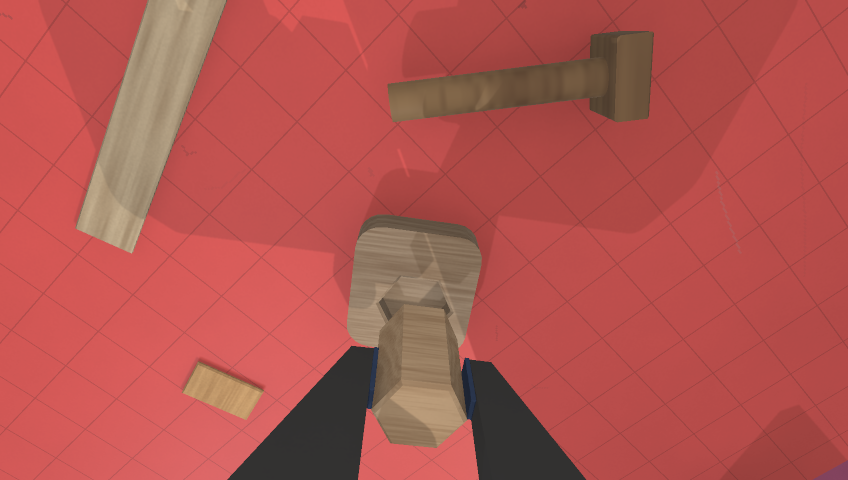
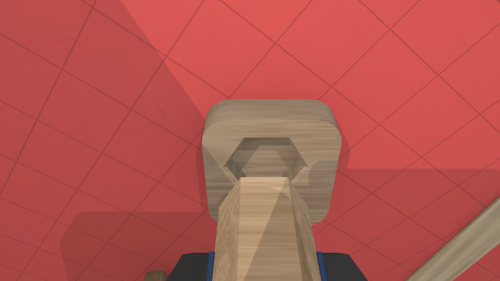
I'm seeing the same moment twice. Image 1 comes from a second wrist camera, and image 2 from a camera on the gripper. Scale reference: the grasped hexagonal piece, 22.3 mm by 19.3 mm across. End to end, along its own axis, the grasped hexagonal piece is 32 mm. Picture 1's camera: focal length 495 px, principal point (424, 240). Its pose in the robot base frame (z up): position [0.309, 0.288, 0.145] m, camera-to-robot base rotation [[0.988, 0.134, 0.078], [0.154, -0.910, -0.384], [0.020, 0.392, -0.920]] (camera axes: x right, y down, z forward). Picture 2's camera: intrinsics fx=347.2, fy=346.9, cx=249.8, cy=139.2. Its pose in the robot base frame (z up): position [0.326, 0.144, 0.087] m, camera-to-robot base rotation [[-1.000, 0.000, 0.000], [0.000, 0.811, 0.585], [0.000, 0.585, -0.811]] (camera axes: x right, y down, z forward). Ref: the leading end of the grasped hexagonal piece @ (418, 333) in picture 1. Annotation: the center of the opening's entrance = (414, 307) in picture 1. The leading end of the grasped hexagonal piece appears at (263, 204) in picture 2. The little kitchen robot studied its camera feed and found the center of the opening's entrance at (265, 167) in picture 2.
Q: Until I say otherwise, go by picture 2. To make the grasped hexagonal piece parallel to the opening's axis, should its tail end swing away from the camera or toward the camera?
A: Away

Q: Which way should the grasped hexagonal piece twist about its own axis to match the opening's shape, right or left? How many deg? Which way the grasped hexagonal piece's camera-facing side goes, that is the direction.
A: 0.0 degrees

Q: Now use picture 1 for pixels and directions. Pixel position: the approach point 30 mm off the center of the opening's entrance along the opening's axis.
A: (415, 368)

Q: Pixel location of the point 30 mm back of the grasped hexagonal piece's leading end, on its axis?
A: (419, 410)

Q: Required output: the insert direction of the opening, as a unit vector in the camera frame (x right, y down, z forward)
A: [-0.02, -0.39, 0.92]

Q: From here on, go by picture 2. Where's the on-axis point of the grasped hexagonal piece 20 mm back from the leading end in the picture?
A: (266, 272)

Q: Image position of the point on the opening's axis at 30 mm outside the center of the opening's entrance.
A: (270, 257)

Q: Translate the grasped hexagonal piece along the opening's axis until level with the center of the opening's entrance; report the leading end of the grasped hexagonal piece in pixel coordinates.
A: (261, 168)

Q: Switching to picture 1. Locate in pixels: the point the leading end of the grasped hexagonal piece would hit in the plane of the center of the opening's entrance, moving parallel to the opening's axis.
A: (418, 307)

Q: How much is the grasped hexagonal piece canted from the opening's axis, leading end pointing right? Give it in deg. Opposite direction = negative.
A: 0.2

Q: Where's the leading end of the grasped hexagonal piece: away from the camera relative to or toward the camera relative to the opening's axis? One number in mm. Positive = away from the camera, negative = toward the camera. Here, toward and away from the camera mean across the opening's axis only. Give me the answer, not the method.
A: 0.0
